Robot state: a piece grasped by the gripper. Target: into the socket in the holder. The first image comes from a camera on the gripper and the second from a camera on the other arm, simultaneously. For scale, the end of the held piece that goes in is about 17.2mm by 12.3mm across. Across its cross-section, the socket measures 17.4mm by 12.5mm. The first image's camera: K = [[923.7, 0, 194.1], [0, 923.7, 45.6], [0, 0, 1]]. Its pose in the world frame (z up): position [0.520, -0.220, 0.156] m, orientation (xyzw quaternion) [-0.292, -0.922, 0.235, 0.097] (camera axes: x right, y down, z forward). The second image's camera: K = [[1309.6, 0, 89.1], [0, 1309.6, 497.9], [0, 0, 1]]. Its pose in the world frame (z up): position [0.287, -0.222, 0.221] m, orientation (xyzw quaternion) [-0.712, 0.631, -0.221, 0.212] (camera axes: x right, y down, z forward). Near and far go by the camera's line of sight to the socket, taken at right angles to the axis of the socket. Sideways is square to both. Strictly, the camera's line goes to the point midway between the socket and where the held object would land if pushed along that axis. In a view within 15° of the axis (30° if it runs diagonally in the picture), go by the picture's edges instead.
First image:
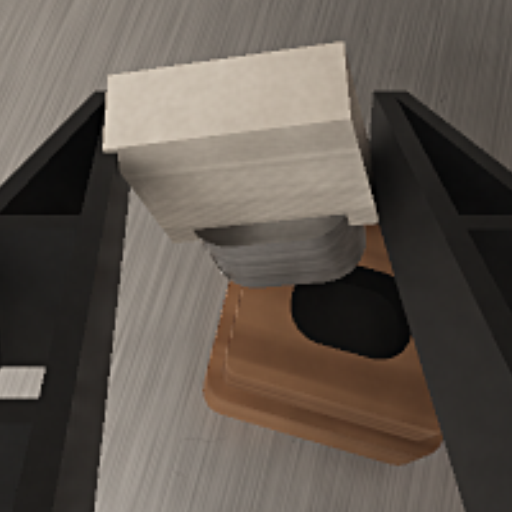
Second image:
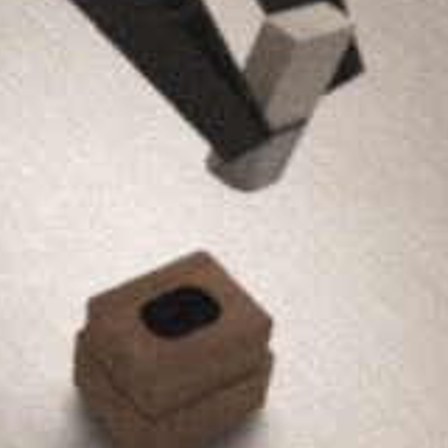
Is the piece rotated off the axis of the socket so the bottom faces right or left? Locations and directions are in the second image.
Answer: Left

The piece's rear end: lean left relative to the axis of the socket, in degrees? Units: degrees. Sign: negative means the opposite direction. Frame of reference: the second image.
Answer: -13.8

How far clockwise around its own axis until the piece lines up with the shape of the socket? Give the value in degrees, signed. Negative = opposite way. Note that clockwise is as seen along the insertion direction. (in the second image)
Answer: 15.2

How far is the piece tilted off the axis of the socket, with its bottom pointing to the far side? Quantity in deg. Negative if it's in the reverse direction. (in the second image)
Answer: -12.7

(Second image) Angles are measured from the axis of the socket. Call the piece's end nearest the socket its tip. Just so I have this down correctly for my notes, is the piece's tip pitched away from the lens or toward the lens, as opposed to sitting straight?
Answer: Toward

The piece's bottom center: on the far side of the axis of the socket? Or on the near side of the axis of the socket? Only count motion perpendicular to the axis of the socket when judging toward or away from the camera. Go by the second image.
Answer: Far side

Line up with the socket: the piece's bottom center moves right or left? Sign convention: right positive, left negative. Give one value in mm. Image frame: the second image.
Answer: -7.6

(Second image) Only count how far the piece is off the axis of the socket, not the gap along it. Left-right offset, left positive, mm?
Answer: -7.6 mm
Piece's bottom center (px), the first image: (290, 235)
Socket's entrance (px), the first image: (352, 307)
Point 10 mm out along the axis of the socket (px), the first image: (367, 289)
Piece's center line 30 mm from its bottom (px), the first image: (226, 104)
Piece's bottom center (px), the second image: (242, 171)
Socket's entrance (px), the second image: (180, 311)
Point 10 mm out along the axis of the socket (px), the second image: (185, 277)
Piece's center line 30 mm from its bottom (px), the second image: (308, 28)
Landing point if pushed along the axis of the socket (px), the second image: (222, 282)
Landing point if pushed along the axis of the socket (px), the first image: (262, 300)

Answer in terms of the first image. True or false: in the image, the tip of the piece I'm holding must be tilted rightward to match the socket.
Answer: False

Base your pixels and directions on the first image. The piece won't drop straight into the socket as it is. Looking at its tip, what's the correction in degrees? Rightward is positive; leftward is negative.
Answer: -17.8°
